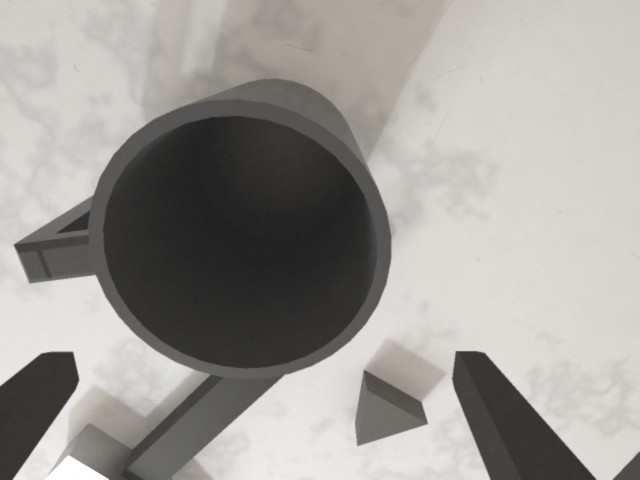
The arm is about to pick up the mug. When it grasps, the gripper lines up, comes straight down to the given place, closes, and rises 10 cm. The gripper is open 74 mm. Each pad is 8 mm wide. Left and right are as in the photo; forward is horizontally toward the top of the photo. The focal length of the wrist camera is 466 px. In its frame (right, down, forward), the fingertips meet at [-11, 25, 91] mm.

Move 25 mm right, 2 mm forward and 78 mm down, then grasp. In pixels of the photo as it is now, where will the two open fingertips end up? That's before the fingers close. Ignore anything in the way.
[252, 222] and [463, 222]

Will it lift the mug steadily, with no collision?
Yes.
